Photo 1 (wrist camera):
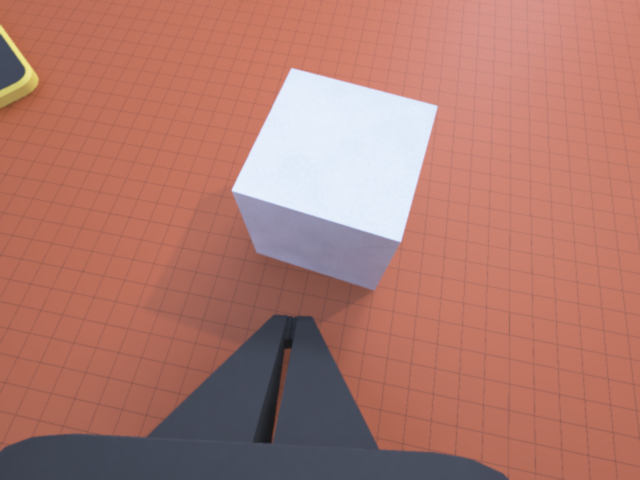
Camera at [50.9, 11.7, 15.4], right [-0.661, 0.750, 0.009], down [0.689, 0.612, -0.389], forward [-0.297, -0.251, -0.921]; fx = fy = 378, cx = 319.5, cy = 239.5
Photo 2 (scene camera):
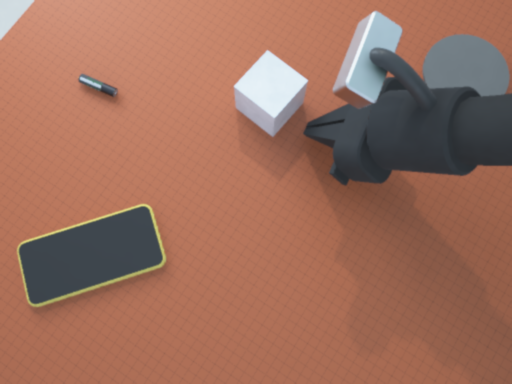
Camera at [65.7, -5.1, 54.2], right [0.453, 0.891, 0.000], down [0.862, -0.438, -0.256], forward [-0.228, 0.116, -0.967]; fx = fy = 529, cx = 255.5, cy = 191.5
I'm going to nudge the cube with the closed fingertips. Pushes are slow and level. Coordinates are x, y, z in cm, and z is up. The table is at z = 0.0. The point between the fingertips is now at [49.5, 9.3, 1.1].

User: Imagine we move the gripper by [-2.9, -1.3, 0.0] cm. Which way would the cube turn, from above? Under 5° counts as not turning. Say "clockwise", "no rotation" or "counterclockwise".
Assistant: no rotation

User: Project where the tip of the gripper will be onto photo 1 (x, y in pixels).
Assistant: [318, 244]

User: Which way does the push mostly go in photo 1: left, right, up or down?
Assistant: up

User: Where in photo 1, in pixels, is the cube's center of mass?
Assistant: [336, 188]

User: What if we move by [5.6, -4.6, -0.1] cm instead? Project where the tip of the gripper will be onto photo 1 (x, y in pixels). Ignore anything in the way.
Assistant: [97, 352]

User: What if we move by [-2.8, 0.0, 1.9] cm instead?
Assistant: [345, 249]

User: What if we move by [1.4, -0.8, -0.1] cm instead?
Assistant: [251, 336]
